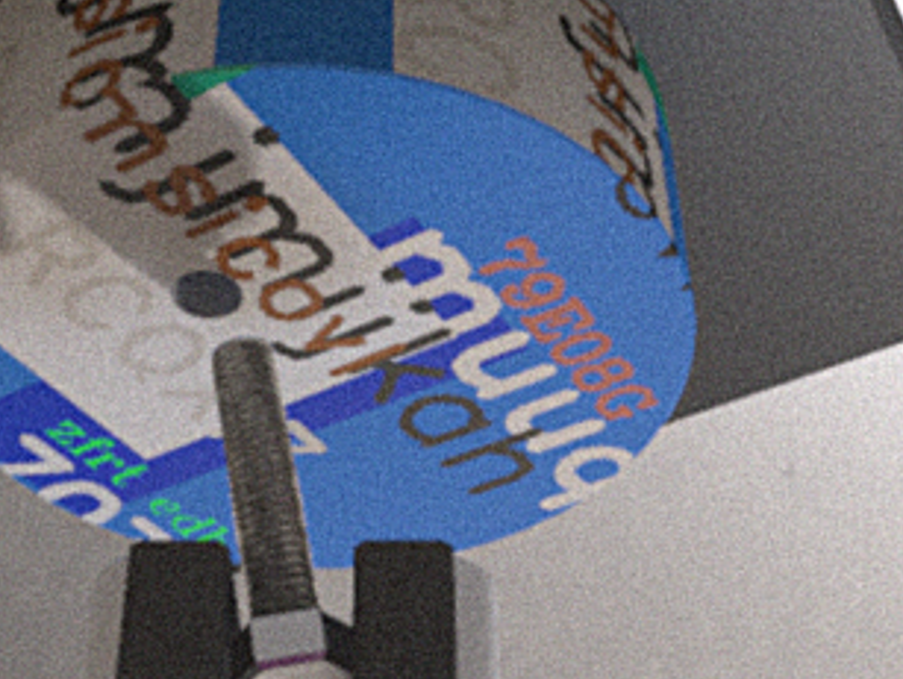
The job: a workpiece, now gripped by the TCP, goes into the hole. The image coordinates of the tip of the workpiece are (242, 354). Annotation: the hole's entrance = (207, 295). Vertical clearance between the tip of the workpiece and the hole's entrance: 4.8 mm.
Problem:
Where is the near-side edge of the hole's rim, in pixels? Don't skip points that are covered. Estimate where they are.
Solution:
(208, 270)
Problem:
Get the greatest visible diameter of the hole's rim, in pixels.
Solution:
73
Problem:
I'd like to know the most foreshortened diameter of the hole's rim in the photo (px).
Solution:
48
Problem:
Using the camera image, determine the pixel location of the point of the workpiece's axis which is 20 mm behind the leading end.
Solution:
(274, 548)
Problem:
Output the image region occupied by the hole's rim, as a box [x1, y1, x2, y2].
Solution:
[170, 270, 243, 318]
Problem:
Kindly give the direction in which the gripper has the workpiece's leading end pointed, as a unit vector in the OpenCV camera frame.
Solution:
[-0.18, -0.84, 0.51]
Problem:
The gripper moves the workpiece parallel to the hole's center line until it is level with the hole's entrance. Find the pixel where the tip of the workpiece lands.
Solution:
(245, 313)
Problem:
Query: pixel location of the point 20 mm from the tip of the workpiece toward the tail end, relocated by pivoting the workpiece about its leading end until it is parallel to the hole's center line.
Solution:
(229, 543)
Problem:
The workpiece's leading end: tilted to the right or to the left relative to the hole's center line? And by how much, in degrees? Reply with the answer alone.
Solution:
11 degrees left
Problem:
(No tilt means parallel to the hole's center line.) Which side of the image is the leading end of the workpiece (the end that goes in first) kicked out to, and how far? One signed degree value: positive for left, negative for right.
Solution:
11°
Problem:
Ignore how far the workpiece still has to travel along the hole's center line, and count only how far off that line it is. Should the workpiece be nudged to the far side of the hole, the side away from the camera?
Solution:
No
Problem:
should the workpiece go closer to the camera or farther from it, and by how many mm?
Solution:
closer to the camera, 2.1 mm
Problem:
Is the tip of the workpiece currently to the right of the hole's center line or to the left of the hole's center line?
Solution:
Right
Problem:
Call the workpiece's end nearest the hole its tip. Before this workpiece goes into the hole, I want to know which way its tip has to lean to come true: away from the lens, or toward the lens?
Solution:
Away from the lens
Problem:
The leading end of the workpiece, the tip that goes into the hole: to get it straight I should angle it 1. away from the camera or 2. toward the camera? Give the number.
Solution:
1
